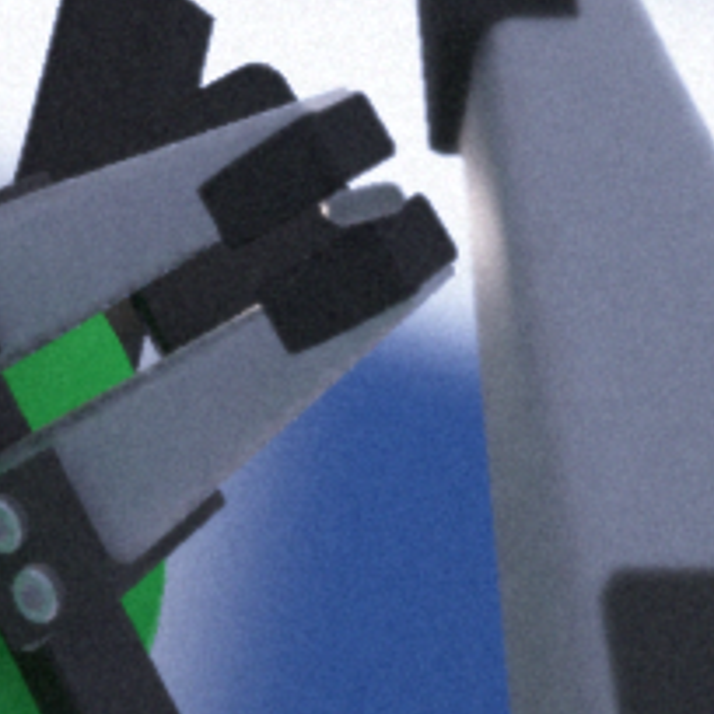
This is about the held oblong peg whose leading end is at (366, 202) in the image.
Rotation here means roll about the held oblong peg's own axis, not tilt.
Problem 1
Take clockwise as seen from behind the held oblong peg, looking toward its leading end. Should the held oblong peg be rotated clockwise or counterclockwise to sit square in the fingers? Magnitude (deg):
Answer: clockwise, 15 deg
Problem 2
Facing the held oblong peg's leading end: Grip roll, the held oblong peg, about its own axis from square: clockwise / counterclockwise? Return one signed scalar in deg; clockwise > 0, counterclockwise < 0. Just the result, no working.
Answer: 15
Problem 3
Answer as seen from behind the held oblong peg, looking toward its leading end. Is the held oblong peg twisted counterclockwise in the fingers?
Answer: yes
